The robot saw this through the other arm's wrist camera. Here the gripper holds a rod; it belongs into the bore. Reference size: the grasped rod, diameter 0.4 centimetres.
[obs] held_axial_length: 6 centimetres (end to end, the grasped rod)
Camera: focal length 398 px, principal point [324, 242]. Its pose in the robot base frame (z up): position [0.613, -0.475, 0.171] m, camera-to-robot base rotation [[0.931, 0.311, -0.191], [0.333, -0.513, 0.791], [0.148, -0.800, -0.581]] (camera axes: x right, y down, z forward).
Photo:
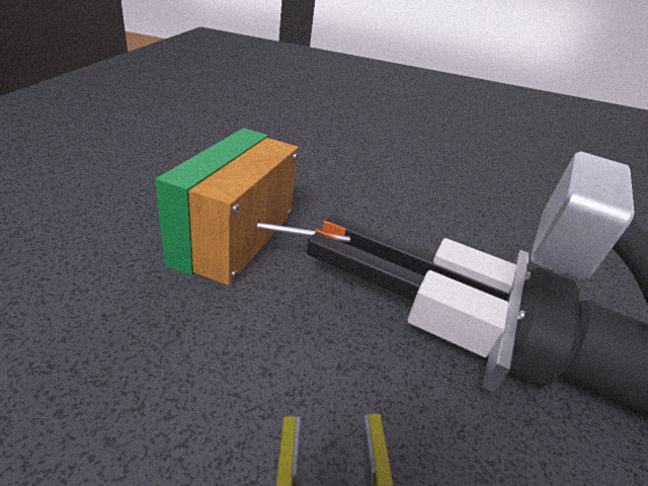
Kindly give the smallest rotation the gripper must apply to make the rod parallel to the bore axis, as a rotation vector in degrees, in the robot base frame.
[0, -1, -18]
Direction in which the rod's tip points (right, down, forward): [-0.99, -0.15, -0.07]

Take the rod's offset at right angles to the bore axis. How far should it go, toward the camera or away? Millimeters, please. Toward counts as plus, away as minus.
-3.1 mm

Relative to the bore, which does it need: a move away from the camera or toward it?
away
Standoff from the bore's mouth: 0.08 cm

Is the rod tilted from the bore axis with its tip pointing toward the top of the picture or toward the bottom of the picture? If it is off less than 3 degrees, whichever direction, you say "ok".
Down

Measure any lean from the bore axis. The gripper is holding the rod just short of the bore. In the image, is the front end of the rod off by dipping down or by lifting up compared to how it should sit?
down
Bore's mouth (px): [259, 223]
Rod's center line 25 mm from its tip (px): [296, 231]

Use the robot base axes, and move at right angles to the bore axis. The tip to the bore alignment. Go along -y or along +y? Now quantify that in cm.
+y, 0.34 cm
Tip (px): [257, 225]

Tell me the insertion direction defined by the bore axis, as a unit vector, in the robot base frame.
[-1.00, 0.00, 0.00]

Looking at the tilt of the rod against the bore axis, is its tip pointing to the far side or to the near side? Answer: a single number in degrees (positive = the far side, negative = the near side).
-15

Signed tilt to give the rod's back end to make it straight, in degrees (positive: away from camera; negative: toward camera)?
-15°
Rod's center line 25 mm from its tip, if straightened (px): [293, 237]
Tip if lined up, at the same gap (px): [260, 223]

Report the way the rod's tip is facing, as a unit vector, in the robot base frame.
[-0.95, -0.30, 0.02]
